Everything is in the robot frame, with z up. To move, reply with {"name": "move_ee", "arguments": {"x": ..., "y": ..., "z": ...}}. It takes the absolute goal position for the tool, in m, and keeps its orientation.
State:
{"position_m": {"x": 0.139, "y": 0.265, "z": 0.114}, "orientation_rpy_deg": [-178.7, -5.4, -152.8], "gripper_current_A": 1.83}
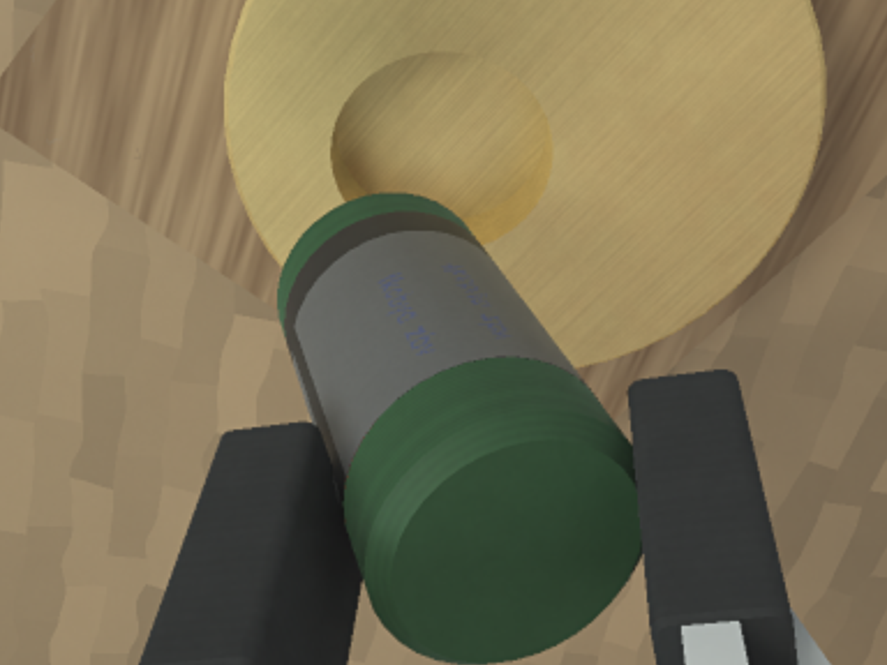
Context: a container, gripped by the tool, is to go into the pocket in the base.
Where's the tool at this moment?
{"x": 0.139, "y": 0.265, "z": 0.114}
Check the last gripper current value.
1.83 A
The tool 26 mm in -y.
{"name": "move_ee", "arguments": {"x": 0.139, "y": 0.239, "z": 0.114}}
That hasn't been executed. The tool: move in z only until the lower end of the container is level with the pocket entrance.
{"name": "move_ee", "arguments": {"x": 0.139, "y": 0.265, "z": 0.077}}
